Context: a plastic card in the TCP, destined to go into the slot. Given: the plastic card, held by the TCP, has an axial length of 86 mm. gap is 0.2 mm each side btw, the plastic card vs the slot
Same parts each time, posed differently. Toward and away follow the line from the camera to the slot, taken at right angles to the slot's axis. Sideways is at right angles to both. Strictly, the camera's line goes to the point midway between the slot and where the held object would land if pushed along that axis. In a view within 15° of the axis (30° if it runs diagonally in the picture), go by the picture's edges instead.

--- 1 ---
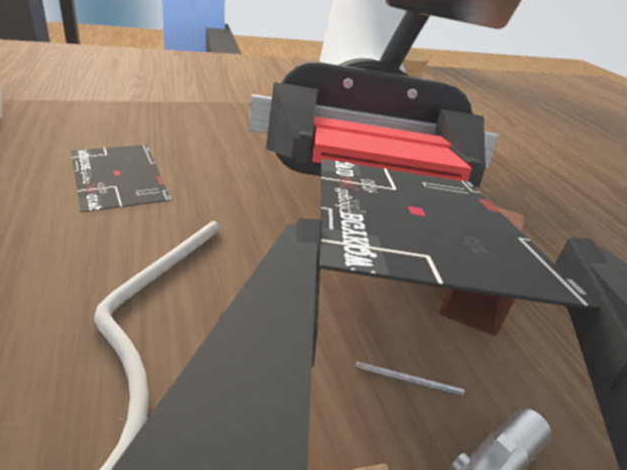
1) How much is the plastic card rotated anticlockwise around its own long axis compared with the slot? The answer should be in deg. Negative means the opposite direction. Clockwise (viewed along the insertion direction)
0

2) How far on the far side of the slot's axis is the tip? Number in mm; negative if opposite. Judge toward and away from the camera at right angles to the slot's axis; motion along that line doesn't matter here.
0

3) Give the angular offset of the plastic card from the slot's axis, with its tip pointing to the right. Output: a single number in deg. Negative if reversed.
0

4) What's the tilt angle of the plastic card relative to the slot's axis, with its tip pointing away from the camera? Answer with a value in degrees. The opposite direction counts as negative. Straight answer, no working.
0
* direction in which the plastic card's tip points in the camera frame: [0.03, -0.37, 0.93]

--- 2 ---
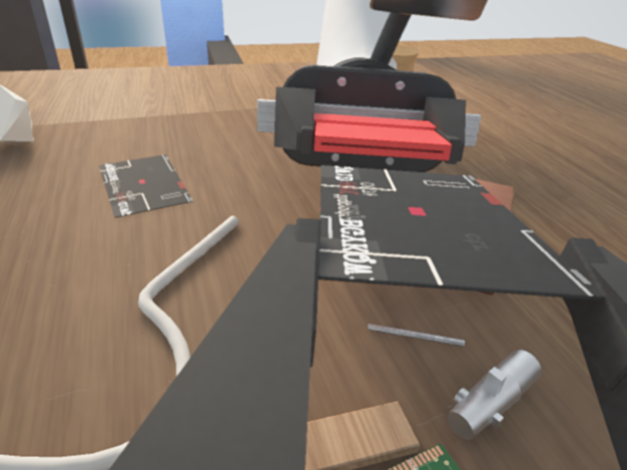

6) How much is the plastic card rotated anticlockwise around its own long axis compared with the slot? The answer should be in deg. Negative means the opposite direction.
0

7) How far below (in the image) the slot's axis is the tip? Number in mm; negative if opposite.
0

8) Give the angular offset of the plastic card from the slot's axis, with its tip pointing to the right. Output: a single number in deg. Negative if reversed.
0

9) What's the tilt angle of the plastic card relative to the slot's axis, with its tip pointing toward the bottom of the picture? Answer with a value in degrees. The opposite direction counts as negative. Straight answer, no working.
0
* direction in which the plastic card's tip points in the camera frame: [0.03, -0.37, 0.93]

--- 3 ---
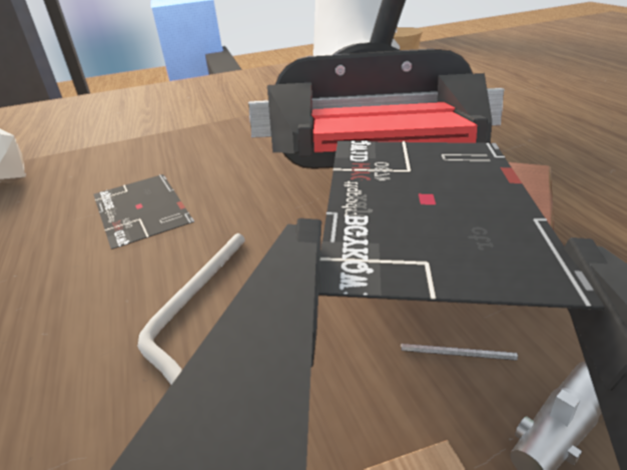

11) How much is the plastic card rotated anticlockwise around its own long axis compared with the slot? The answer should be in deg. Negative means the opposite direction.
-2

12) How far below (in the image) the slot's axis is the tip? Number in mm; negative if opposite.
-1

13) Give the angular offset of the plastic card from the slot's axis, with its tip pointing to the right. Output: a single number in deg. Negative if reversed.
4

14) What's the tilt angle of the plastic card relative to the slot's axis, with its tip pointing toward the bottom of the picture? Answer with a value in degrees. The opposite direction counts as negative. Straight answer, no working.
-9
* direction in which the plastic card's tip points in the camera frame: [0.11, -0.51, 0.85]

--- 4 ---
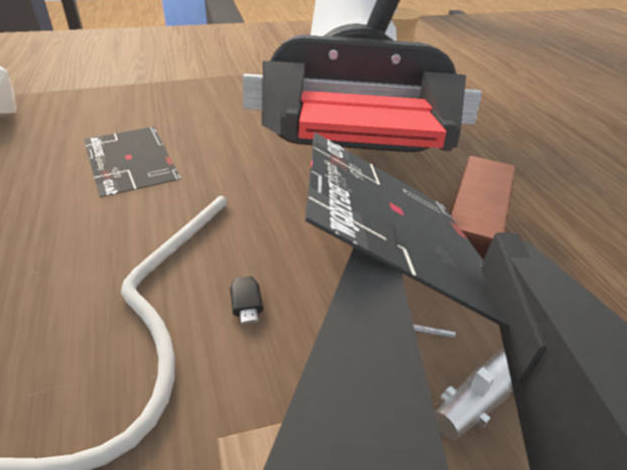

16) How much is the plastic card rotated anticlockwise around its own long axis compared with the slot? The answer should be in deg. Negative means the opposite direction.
-26

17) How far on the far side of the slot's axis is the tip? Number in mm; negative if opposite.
5

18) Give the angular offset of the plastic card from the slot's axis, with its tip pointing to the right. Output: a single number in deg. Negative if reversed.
-2

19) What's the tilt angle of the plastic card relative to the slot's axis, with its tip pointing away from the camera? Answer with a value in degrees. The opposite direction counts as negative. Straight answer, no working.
5
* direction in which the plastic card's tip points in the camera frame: [0.03, -0.37, 0.93]

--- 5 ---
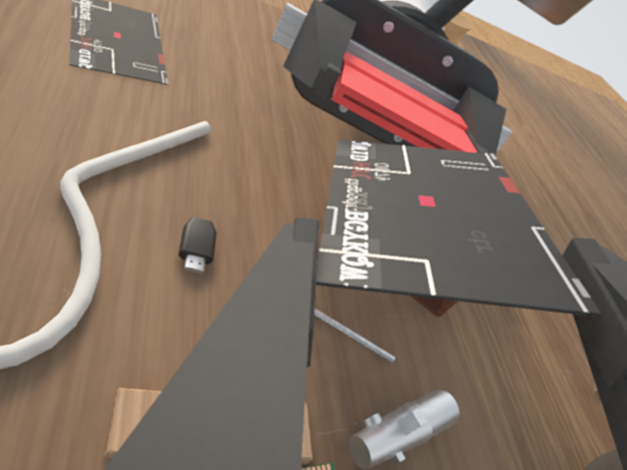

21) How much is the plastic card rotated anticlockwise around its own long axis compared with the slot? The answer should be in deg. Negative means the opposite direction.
24

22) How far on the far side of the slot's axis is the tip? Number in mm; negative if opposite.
3

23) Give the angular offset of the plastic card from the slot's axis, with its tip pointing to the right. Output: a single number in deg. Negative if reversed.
0

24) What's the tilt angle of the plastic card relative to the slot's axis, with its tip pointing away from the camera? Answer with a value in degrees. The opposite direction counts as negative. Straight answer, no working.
0
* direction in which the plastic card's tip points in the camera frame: [0.11, -0.49, 0.86]

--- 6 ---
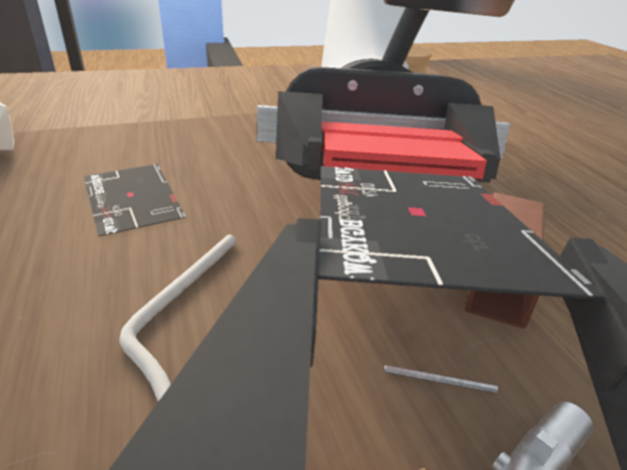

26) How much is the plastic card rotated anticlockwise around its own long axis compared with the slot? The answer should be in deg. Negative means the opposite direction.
0

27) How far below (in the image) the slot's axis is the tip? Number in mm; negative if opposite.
1

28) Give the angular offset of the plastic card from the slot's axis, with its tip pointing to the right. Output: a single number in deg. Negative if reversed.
0

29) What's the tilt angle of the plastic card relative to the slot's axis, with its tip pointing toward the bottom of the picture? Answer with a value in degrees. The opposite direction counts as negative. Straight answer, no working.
0
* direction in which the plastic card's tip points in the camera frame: [0.03, -0.37, 0.93]

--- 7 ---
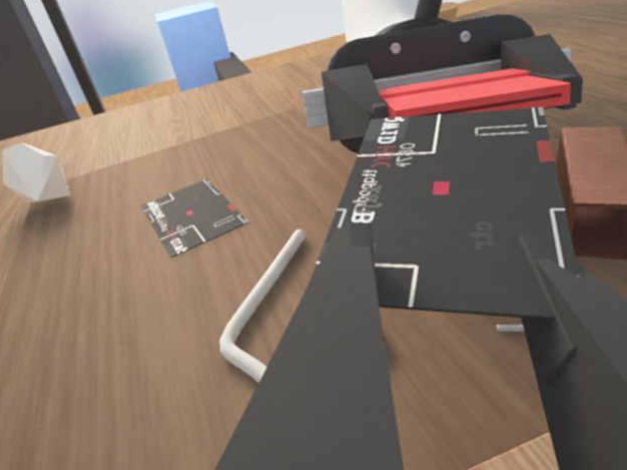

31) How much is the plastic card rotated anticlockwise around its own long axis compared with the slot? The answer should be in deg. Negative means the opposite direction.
0

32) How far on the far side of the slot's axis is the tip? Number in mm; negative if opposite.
-11

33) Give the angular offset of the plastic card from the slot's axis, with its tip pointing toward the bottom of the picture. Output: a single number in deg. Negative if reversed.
-22

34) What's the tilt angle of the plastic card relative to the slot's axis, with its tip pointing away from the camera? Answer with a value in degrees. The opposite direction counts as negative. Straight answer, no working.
6
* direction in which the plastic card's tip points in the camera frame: [0.28, -0.63, 0.73]

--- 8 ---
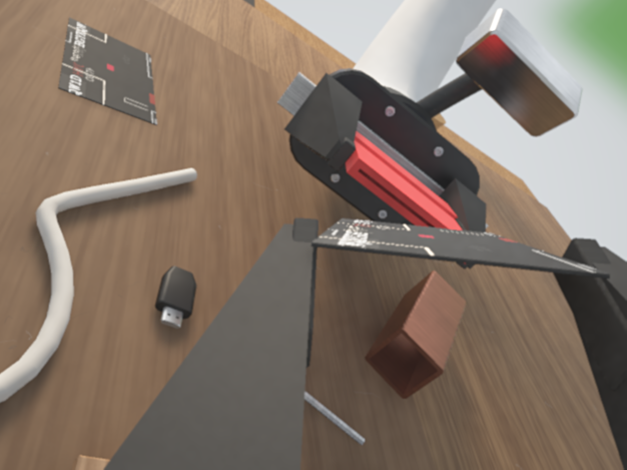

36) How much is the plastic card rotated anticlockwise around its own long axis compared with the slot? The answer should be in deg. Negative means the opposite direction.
34

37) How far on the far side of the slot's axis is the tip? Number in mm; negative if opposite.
2

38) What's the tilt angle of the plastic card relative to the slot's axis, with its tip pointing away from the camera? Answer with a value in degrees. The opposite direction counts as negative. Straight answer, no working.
18
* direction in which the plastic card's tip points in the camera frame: [0.15, -0.08, 0.99]
